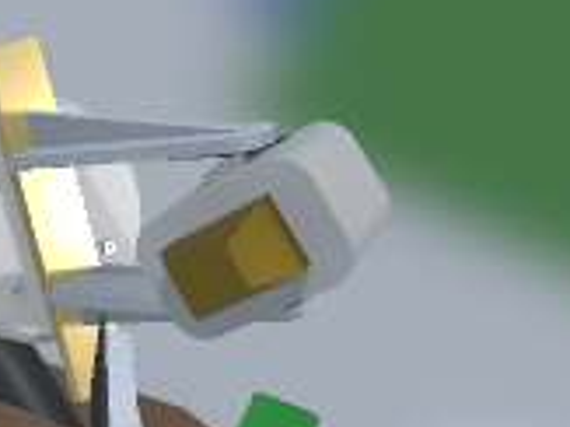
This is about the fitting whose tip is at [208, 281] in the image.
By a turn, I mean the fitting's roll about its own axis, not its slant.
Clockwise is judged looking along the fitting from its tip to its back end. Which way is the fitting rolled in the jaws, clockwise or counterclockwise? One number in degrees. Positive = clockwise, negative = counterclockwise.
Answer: -18

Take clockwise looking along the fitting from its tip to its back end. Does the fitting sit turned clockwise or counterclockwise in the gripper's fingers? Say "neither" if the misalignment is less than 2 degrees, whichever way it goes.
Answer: Counterclockwise

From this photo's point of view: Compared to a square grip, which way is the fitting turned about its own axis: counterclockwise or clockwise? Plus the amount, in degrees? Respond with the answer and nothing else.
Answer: 18 degrees counterclockwise
